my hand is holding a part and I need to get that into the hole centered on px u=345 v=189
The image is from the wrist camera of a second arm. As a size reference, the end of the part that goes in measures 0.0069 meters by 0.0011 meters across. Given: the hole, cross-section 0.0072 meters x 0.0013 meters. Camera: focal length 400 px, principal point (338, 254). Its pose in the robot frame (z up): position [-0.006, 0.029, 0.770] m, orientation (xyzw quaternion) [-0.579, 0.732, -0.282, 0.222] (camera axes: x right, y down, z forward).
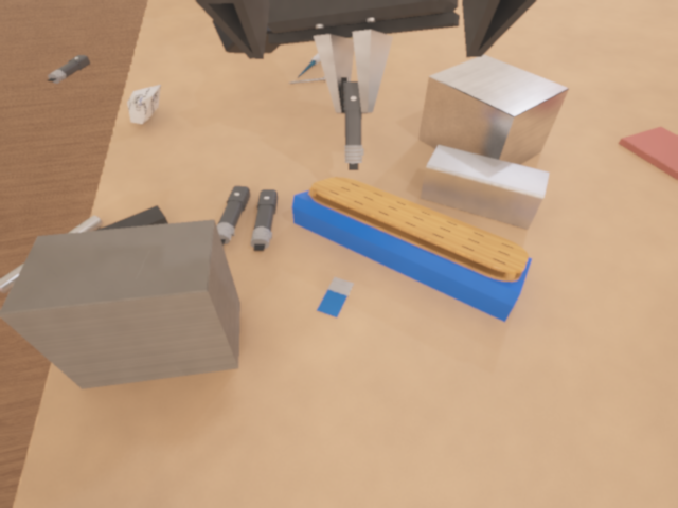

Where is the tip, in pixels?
(353, 170)
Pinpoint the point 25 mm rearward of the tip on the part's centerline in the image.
(353, 132)
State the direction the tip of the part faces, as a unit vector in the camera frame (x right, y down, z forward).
[0.02, 0.93, 0.36]
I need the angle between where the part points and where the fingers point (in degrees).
0
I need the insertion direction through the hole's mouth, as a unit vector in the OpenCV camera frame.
[-0.22, 0.86, 0.46]
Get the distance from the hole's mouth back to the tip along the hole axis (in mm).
12.7
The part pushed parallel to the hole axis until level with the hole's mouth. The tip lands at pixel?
(349, 187)
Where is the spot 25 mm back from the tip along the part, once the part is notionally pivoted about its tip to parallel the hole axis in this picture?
(362, 133)
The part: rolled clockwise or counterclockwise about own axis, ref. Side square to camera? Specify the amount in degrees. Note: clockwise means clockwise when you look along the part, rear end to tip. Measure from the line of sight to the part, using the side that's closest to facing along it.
Hard to tell from this view: probably between 23° clockwise and 26° counterclockwise. A closer look or another angle would help.
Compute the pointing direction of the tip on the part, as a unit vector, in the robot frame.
[-0.45, 0.09, -0.89]
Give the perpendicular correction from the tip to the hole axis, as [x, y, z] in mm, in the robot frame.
[-3.3, 3.6, 2.1]
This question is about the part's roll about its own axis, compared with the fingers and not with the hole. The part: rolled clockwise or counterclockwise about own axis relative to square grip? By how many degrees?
Unclear from this view: somewhere between 14° clockwise and 35° counterclockwise. A closer look or another angle would help.
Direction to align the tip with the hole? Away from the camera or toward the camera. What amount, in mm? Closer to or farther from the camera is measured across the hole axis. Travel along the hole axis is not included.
Hard to tell from this view: somewhere between 13.0 mm toward and 3.0 mm toward. A closer look or another angle would help.
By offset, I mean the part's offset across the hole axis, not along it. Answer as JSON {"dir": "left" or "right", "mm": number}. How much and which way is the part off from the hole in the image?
{"dir": "right", "mm": 2.4}
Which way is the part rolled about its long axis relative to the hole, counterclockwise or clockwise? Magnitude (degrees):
Unclear from this view: probably between 16° counterclockwise and 64° counterclockwise. A closer look or another angle would help.
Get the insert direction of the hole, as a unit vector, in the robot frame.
[-0.28, 0.29, -0.92]
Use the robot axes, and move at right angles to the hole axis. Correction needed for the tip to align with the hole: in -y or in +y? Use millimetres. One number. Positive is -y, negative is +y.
-3.6
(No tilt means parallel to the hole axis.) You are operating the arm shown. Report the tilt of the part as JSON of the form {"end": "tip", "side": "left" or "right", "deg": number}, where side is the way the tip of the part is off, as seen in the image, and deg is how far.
{"end": "tip", "side": "right", "deg": 14}
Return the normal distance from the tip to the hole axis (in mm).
5.3
